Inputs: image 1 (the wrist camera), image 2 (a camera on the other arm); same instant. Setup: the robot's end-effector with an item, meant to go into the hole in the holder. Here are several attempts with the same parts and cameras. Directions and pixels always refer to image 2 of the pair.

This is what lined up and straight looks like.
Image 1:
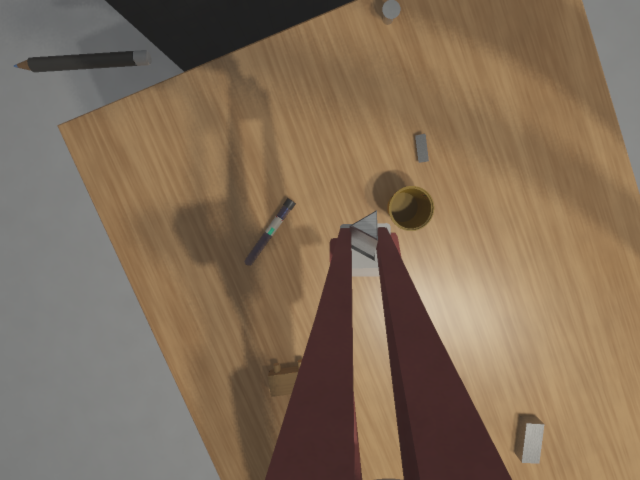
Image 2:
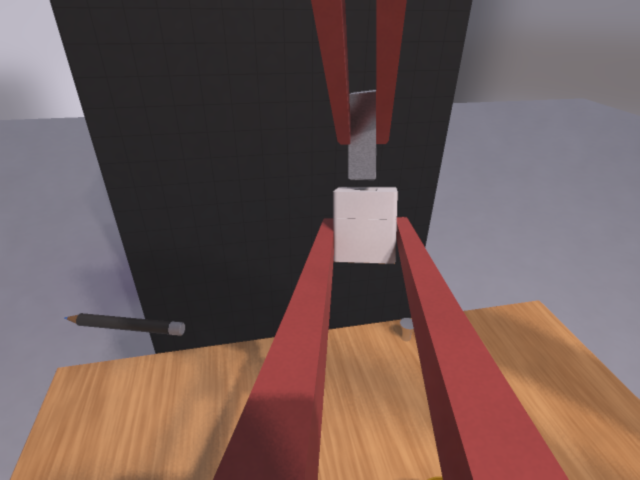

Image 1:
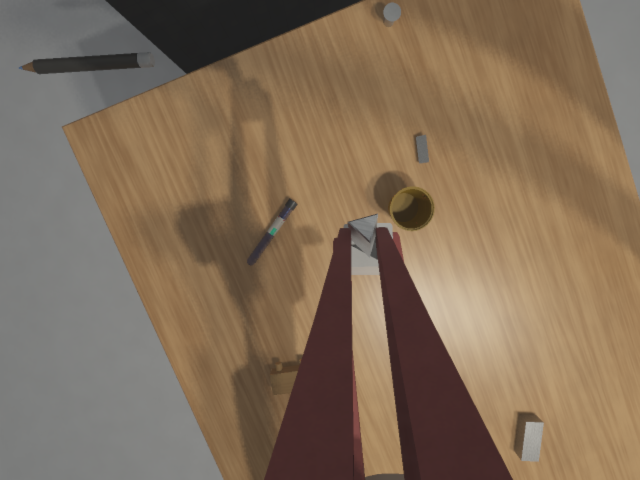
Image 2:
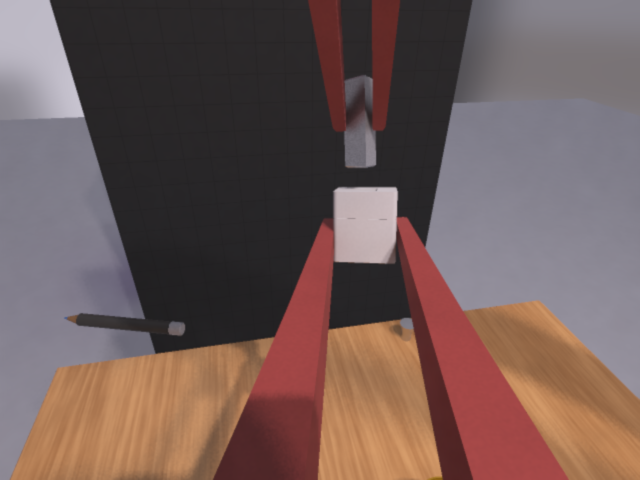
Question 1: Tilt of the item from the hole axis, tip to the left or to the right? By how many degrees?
Right, 2.0°
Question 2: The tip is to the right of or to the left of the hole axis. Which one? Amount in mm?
Left, 1 mm
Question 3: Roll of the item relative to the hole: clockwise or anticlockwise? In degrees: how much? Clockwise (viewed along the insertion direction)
Clockwise, 15.8°

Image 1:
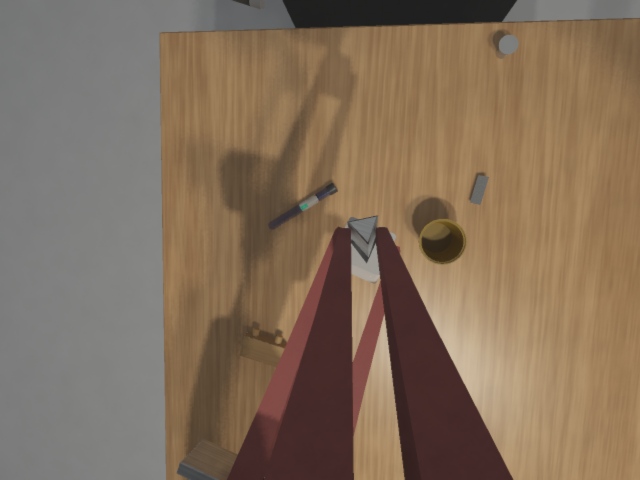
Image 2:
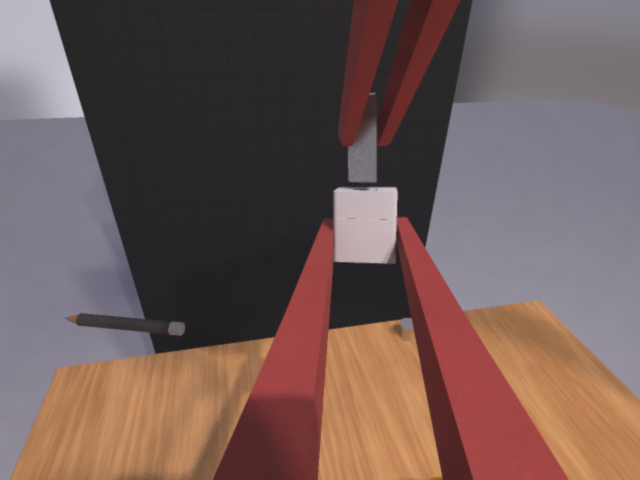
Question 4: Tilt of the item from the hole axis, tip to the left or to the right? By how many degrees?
Right, 1.3°
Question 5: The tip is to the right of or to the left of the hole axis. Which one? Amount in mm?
0 mm
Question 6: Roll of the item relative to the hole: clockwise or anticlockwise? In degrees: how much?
Anticlockwise, 5.0°
